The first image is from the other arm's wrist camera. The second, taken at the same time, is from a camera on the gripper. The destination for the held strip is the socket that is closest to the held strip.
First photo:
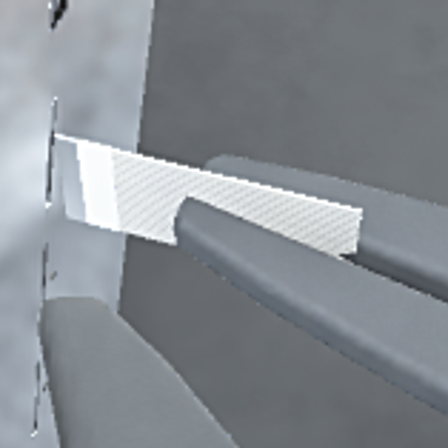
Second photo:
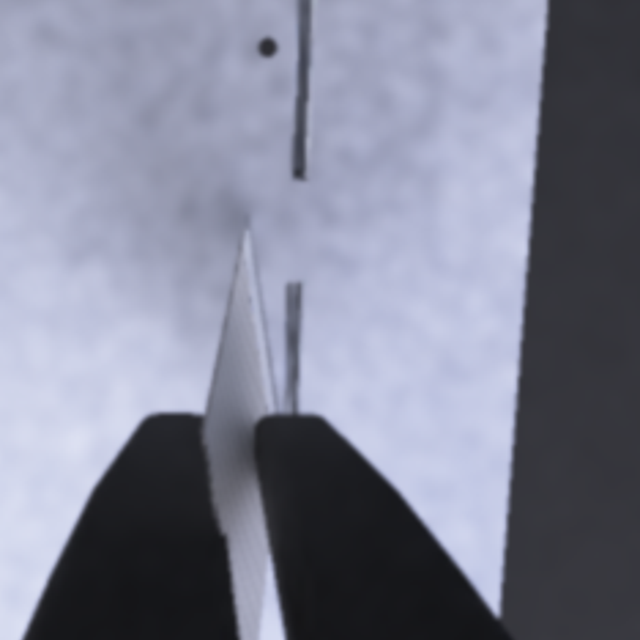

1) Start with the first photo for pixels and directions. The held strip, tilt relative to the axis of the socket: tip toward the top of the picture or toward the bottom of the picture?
down
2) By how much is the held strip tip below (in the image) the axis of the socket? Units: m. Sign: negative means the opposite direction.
0.0027
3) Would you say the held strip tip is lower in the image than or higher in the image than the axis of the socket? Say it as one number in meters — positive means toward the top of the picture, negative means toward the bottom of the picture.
-0.0027
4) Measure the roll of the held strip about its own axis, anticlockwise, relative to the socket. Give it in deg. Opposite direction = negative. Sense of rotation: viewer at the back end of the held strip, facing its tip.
10
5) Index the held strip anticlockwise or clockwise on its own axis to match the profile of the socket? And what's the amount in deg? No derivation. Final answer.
clockwise, 10°
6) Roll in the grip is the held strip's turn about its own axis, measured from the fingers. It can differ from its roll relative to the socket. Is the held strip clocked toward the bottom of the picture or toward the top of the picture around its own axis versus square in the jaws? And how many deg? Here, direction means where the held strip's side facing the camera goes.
down, 10°
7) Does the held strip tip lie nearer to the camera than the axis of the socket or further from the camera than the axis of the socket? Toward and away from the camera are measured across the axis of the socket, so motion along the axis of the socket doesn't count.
further
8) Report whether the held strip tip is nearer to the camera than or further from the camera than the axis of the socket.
further
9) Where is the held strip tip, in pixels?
(61, 177)
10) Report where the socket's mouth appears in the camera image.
(50, 155)
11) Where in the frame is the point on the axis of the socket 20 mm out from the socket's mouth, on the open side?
(156, 200)
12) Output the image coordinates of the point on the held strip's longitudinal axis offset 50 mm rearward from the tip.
(343, 249)
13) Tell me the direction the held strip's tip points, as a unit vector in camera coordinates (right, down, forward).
[-0.92, -0.25, 0.29]
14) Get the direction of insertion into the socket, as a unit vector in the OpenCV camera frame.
[-0.87, -0.39, 0.30]
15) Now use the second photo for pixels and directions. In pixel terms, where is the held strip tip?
(265, 330)
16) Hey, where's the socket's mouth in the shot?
(290, 402)
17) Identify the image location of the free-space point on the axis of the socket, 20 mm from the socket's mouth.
(307, 473)
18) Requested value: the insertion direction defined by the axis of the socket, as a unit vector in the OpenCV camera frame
[-0.03, -0.33, 0.94]
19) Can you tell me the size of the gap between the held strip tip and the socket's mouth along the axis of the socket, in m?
0.0009 m
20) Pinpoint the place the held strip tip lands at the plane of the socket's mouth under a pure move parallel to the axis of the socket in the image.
(264, 327)
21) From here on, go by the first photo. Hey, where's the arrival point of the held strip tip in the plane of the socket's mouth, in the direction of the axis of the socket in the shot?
(56, 175)
